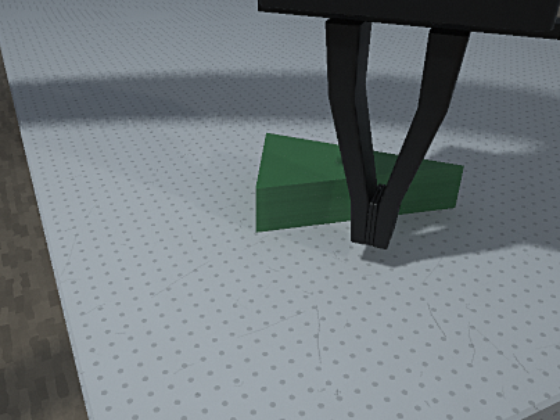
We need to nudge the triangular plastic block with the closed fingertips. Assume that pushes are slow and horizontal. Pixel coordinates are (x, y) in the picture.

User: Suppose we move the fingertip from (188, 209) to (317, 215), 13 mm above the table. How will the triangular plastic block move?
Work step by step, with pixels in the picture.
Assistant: In the picture, it goes mostly right.
The center of mass is at (326, 181).
The push's line passes below the center of mass.
Pushing right, below the center of mass, turns it counterclockwise.
Answer: It slides, and turns counterclockwise by about 35° (seen from above).
